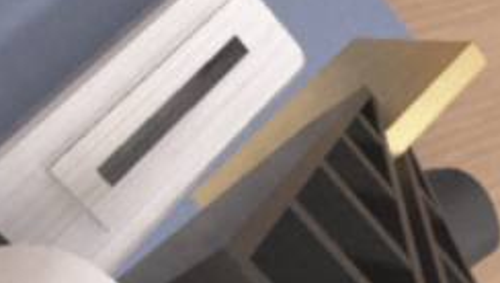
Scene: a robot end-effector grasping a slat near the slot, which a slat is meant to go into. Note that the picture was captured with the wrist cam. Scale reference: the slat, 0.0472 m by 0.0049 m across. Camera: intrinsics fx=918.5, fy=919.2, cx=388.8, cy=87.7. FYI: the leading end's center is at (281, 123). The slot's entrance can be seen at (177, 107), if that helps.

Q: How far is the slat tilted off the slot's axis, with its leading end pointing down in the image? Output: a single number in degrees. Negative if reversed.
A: -9
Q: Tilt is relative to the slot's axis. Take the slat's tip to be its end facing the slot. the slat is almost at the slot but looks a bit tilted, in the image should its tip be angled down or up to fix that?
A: its tip should be angled down.
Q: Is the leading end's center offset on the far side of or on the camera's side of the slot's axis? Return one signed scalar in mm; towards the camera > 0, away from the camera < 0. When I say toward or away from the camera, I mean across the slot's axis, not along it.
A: -5
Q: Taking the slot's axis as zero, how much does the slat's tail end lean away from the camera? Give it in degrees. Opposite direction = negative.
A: -8
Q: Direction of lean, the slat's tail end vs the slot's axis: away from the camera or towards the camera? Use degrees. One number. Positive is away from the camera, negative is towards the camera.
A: -8
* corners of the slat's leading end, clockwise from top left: (188, 197), (353, 37), (366, 55), (205, 214)
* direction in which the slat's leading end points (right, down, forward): [-0.48, -0.06, 0.87]
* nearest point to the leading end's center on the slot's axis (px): (253, 86)
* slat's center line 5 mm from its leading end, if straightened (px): (293, 120)
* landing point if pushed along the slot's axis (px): (202, 137)
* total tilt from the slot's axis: 12 deg
